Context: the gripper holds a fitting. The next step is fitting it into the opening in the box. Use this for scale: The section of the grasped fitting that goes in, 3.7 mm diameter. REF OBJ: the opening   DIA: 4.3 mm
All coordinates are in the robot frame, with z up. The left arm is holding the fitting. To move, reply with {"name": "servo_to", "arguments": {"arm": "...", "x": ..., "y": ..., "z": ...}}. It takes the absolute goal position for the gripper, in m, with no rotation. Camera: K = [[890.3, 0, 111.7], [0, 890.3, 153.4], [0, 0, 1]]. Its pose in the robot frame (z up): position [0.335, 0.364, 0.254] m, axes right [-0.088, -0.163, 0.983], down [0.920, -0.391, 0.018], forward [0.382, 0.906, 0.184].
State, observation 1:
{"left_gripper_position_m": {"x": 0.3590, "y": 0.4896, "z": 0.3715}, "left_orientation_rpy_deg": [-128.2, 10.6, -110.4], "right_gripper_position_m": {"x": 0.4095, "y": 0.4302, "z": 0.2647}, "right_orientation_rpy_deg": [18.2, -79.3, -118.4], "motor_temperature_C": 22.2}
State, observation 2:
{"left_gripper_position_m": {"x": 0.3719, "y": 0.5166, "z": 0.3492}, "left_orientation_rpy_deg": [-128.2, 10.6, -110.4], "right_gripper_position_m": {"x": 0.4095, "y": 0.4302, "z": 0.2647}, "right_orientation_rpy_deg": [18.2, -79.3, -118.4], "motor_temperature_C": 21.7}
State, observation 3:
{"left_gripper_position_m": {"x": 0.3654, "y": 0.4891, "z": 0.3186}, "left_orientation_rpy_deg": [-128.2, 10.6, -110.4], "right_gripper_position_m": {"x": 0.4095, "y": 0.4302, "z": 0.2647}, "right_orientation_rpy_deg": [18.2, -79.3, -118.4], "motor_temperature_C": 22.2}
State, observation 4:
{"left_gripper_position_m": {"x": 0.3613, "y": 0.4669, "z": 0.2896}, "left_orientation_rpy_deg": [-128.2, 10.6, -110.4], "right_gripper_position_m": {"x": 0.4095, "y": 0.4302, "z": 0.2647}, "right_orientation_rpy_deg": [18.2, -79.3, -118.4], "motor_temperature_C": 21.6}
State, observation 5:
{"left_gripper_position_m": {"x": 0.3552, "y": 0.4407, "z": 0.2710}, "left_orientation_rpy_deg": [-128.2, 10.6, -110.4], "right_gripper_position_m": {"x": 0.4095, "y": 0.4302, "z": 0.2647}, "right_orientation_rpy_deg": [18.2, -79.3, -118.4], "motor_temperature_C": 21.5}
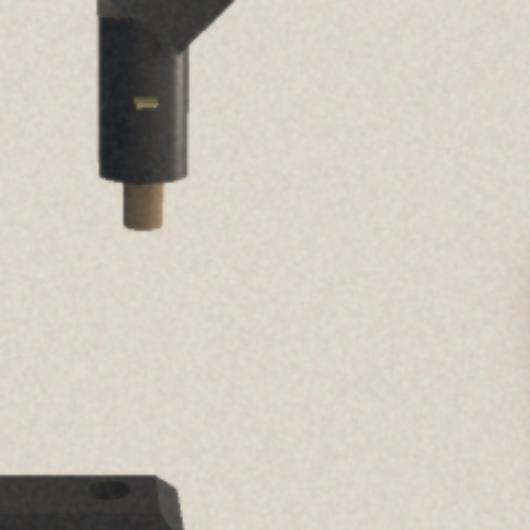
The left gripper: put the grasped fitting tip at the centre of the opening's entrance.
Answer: {"name": "servo_to", "arguments": {"arm": "left", "x": 0.3791, "y": 0.4325, "z": 0.2685}}
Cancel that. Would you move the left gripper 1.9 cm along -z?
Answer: {"name": "servo_to", "arguments": {"arm": "left", "x": 0.3552, "y": 0.4407, "z": 0.2520}}
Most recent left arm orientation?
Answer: [-128.2, 10.6, -110.4]
